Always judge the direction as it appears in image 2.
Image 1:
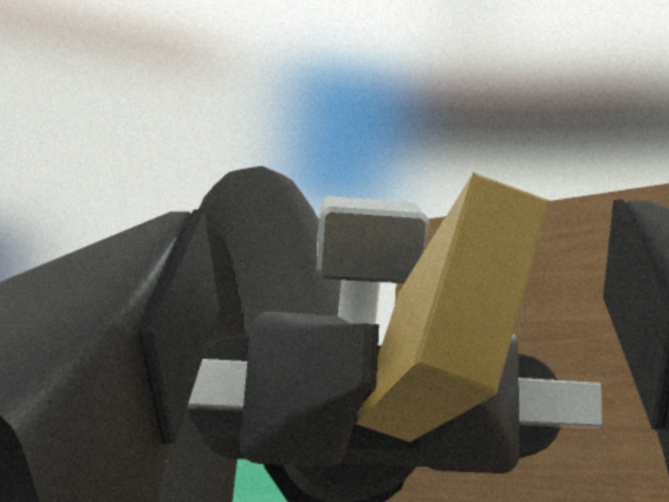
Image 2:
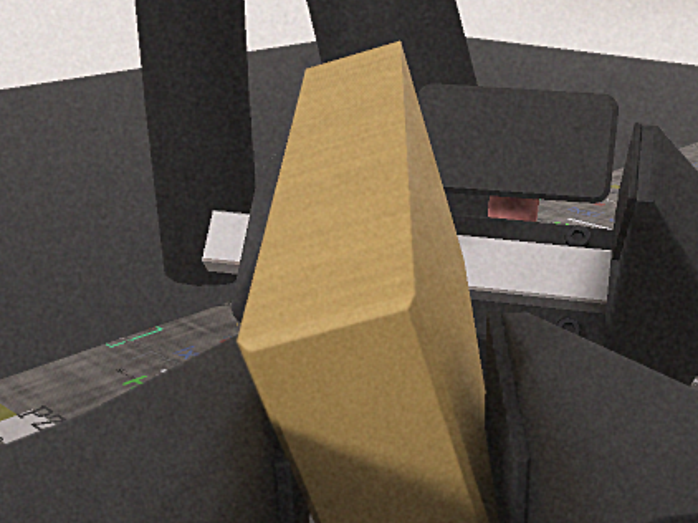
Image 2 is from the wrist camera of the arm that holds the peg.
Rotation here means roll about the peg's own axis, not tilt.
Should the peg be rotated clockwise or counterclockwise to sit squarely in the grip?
Clockwise
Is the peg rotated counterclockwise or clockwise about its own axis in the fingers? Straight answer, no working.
Counterclockwise
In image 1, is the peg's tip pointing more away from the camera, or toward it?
Toward
